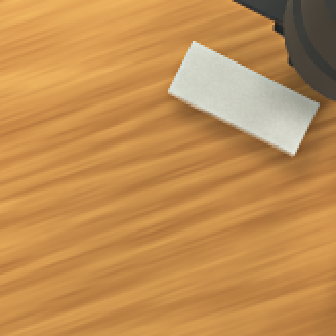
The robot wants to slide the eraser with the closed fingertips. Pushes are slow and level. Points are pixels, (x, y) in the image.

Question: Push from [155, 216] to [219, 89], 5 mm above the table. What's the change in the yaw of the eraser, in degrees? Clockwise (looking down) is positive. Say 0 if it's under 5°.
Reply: 30
